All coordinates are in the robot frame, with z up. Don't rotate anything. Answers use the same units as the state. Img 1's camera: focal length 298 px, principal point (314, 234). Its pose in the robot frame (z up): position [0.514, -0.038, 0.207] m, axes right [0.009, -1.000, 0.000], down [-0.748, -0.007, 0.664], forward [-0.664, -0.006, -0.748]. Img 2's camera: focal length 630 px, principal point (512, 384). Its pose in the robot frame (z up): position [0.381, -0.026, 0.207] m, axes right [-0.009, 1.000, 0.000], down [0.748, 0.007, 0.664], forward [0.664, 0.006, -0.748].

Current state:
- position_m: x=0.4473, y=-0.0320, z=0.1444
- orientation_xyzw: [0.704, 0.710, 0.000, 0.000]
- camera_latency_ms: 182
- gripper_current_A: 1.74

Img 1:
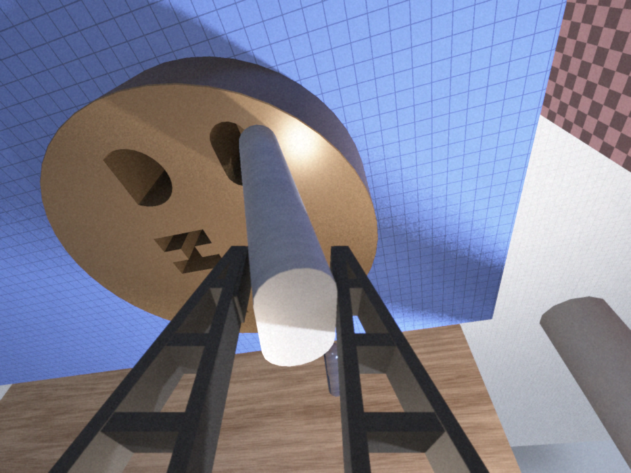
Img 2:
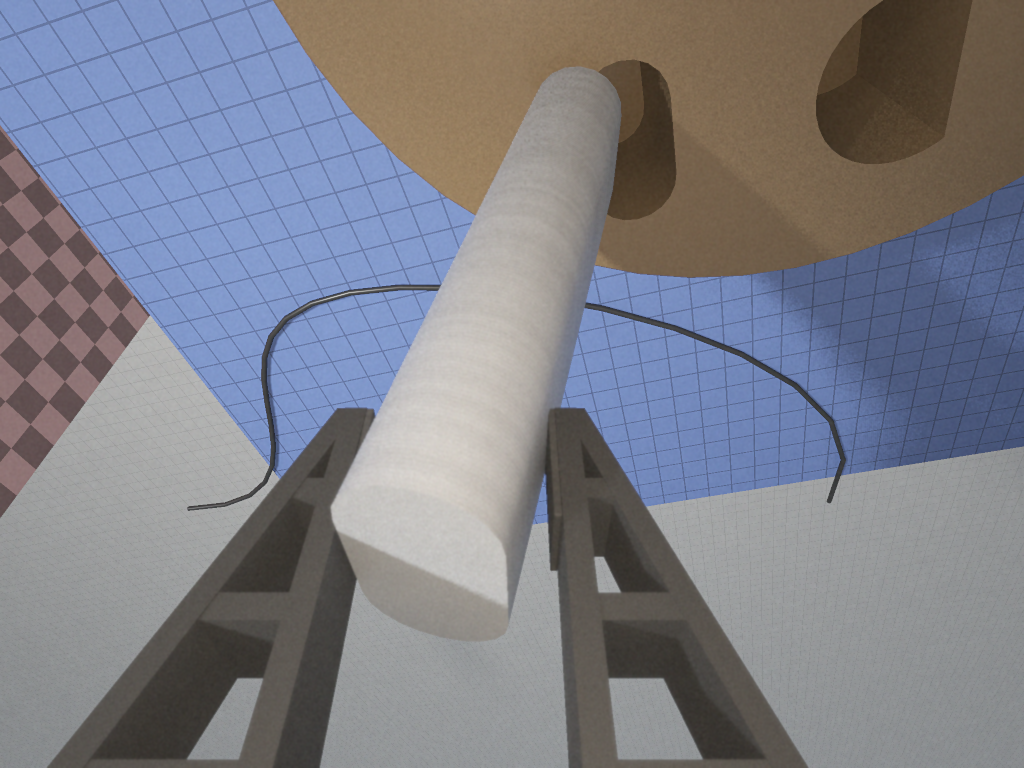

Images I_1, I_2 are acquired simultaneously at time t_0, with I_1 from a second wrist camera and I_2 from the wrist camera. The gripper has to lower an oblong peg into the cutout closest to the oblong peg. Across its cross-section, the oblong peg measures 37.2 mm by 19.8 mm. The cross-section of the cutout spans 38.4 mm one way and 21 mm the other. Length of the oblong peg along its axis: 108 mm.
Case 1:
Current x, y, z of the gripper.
x=0.4473, y=-0.0320, z=0.1444
